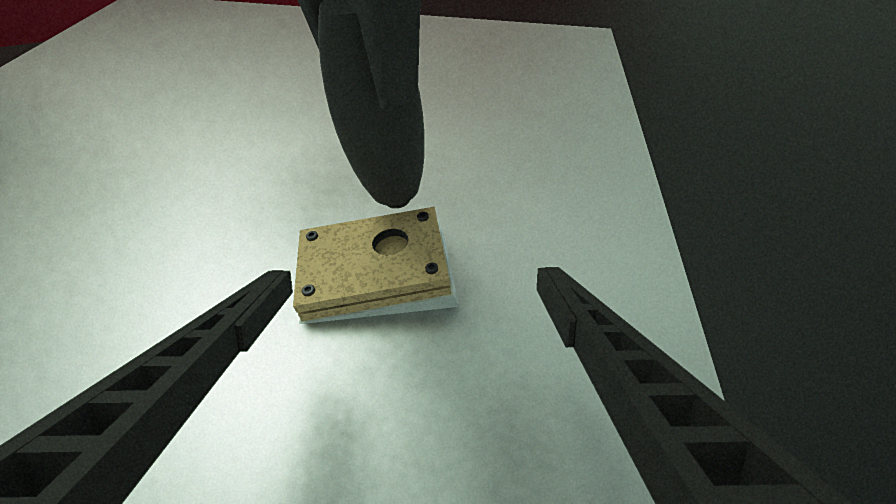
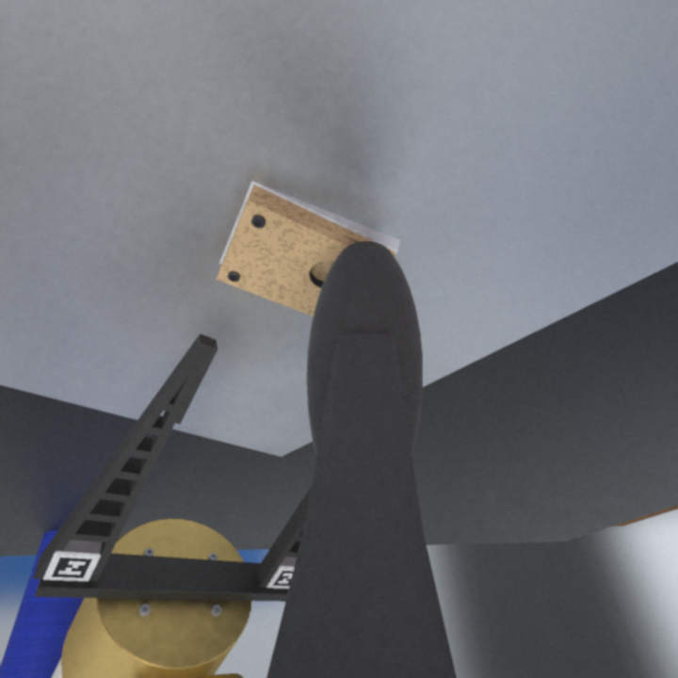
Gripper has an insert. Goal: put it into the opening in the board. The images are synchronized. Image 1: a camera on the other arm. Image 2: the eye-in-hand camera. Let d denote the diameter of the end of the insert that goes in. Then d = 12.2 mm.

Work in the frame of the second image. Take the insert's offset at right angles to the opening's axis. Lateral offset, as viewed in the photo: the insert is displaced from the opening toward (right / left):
Right
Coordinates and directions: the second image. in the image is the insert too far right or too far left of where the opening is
too far right
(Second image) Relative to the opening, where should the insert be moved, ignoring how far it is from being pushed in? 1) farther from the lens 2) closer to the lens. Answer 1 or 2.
1
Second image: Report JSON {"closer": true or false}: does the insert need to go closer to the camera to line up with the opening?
{"closer": false}
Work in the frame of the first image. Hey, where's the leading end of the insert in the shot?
[397, 199]
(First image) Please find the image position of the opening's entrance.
[390, 241]
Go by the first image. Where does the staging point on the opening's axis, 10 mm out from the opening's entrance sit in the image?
[385, 223]
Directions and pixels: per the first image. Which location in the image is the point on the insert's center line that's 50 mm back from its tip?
[371, 86]
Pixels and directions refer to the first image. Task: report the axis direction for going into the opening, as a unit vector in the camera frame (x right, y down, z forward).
[0.10, 0.67, 0.73]
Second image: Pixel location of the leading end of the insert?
[365, 253]
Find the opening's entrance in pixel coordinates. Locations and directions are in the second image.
[328, 276]
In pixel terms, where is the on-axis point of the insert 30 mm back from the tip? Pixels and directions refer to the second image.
[365, 319]
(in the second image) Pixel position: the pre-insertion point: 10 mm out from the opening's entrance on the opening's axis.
[326, 294]
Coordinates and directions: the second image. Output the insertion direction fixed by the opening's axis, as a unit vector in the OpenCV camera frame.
[0.05, -0.77, 0.63]
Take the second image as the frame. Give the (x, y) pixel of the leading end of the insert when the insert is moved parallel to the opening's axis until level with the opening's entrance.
[366, 246]
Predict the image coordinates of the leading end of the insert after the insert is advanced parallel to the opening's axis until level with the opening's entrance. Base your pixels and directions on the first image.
[399, 207]
